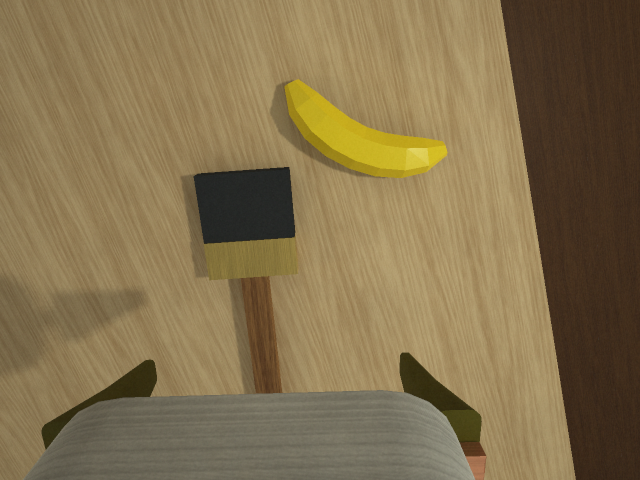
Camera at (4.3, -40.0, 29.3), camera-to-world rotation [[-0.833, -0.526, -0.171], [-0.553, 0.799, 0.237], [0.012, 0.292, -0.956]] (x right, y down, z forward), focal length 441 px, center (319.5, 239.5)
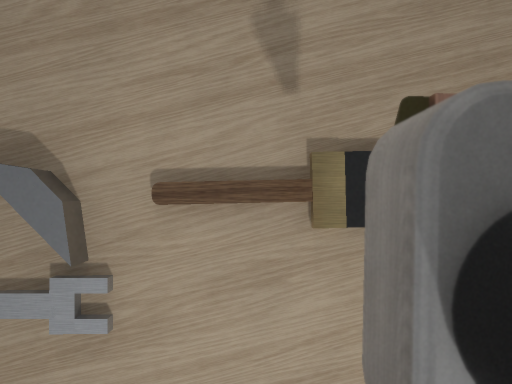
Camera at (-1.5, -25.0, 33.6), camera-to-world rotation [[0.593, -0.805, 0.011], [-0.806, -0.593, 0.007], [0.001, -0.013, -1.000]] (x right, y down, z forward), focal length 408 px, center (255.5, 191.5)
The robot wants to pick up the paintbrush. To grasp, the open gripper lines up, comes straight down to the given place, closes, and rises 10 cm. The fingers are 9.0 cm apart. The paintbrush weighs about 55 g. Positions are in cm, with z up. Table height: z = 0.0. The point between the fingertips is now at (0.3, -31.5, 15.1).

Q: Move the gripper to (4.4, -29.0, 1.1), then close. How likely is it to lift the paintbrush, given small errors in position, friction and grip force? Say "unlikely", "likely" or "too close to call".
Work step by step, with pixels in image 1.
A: Open fingertips: (156, 249) and (290, 245)
Their height above the table: 1.1 cm
Way in: a finger hits the paintbrush at (291, 252).
Answer: unlikely
